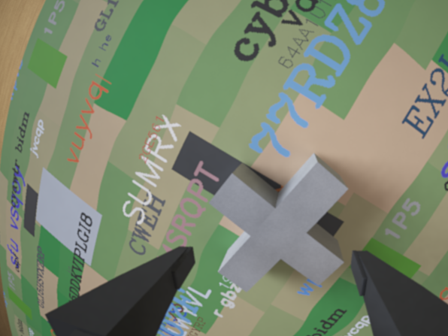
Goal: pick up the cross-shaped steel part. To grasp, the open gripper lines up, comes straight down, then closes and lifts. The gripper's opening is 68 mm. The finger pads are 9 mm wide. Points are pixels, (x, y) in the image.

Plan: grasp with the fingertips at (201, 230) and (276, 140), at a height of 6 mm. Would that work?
Yes.
